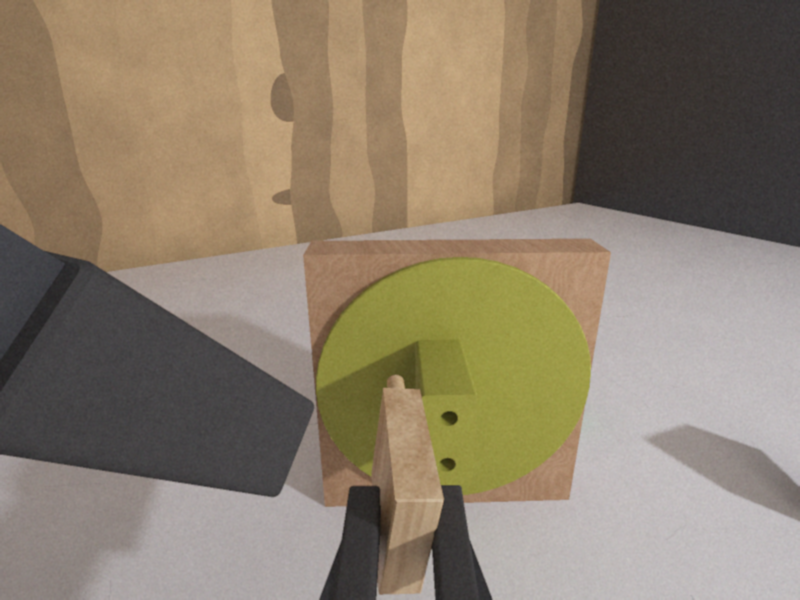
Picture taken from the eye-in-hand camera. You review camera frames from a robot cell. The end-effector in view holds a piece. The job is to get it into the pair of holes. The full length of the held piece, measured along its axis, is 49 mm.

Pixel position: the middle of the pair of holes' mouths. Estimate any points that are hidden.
[448, 442]
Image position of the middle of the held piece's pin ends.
[391, 405]
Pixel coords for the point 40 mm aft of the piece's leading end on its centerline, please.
[405, 517]
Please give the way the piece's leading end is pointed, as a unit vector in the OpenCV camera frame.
[-0.12, -0.45, 0.88]
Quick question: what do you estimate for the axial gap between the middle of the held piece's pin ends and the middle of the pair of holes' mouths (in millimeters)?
1.0 mm
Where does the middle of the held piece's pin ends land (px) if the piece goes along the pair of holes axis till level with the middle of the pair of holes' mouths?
[391, 403]
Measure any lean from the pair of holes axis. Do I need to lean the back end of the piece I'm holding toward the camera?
Yes.
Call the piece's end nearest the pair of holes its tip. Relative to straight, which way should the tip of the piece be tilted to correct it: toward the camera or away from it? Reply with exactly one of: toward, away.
away
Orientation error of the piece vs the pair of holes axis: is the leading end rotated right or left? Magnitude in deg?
Left, 4°
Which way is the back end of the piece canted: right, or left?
It's canted right.
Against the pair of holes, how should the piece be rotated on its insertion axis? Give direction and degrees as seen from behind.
Anticlockwise 8°
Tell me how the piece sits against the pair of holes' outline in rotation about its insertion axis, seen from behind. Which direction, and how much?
Clockwise, 8 degrees
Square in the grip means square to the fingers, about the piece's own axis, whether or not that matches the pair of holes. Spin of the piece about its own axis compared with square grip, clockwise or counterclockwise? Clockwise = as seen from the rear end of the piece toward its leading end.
Clockwise
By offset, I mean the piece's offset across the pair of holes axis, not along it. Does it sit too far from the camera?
No.
